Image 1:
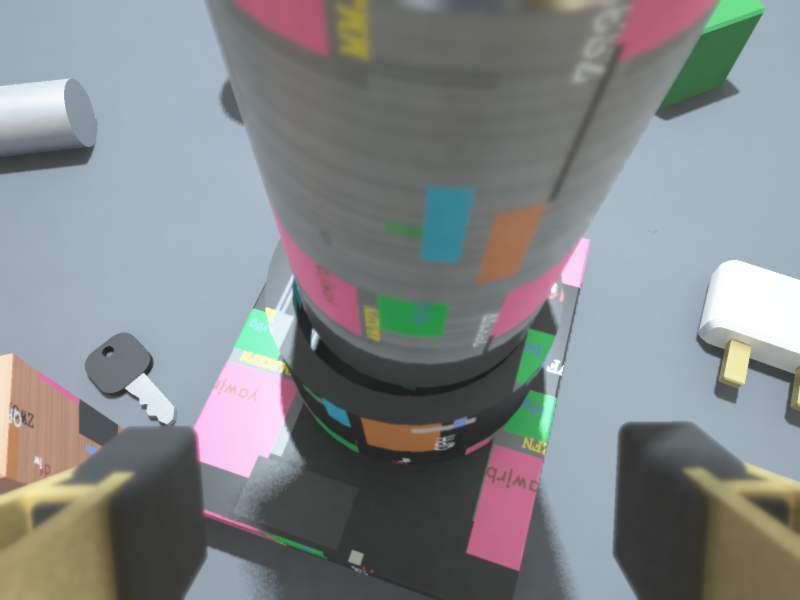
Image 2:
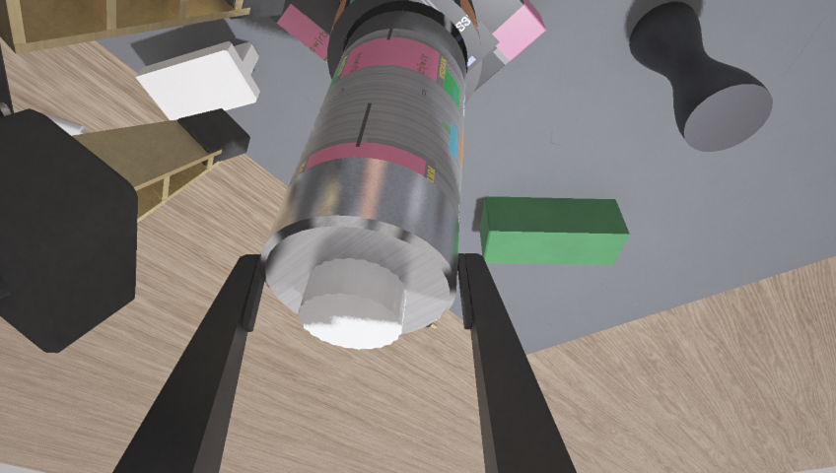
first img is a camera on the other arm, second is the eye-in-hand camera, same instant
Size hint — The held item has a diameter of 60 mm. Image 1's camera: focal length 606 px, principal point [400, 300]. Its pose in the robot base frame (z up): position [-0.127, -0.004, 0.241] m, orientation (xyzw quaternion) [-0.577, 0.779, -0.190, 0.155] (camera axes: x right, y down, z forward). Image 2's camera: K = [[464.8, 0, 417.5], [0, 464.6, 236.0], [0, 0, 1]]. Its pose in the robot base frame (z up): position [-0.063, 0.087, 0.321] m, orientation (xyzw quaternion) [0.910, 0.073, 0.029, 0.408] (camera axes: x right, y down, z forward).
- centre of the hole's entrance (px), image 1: [413, 280]
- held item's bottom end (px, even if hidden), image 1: [420, 273]
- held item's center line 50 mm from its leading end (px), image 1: [433, 145]
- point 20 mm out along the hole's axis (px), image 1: [413, 236]
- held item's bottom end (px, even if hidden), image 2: [404, 72]
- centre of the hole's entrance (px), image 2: [404, 66]
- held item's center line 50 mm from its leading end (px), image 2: [391, 133]
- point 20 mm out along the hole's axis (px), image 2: [403, 88]
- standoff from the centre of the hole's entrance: 2.5 mm
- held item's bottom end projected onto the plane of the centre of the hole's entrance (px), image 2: [404, 69]
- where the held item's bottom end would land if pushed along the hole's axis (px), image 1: [420, 278]
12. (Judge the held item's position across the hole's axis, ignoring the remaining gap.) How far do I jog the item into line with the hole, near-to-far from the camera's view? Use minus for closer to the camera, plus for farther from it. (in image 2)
-1.8 mm
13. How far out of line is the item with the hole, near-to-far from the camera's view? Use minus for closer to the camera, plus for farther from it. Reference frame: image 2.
+1.8 mm
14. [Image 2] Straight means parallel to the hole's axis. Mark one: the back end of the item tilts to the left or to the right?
left
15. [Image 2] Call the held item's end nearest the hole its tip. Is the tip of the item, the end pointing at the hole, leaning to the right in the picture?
Yes
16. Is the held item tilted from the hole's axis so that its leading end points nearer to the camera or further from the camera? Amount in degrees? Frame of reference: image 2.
0°
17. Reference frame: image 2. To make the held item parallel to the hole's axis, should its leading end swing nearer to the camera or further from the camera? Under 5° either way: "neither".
neither
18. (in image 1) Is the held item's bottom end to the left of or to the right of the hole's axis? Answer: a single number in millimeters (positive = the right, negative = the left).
1.7
